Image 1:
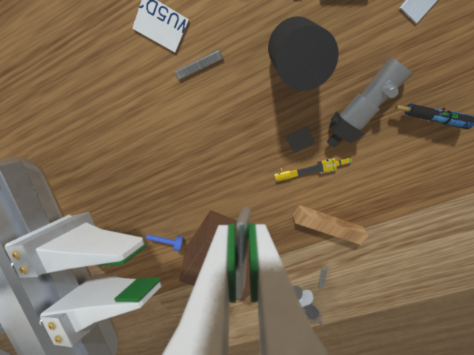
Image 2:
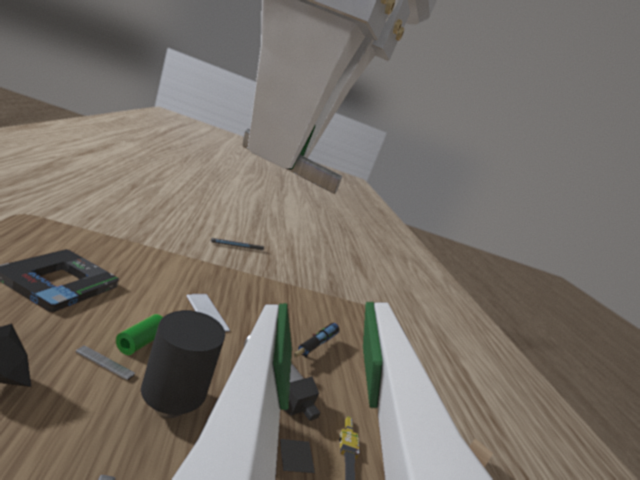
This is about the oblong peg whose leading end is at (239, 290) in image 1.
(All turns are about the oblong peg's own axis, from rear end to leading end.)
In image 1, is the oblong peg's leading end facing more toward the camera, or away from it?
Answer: Away
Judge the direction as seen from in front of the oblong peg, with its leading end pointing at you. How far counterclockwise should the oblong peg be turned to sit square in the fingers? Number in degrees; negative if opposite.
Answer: -15
